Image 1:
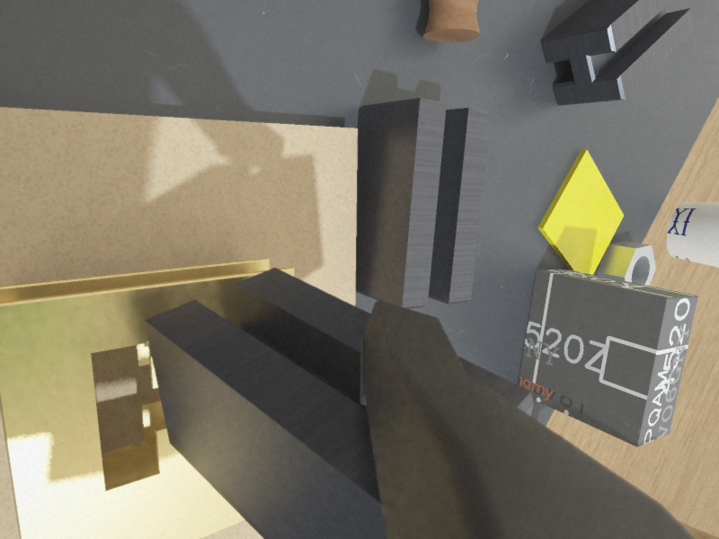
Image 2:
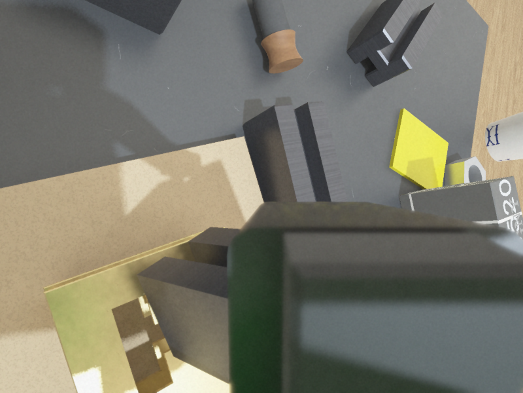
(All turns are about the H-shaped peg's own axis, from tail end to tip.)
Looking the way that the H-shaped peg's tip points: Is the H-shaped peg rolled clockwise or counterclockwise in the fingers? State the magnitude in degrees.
counterclockwise, 17 degrees
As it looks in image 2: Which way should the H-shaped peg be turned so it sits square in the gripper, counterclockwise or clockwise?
clockwise
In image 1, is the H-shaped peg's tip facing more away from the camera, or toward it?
away
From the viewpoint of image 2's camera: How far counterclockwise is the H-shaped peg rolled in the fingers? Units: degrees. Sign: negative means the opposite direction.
17
